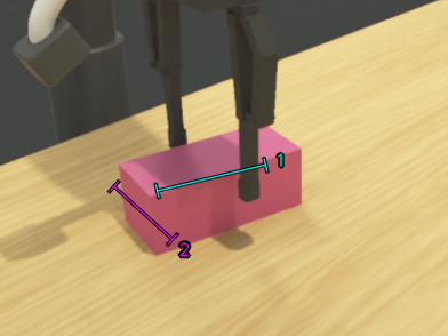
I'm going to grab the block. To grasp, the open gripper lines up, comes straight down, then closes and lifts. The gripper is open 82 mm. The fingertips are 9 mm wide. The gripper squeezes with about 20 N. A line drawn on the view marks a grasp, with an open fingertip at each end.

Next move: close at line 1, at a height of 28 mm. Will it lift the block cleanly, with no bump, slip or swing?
No.
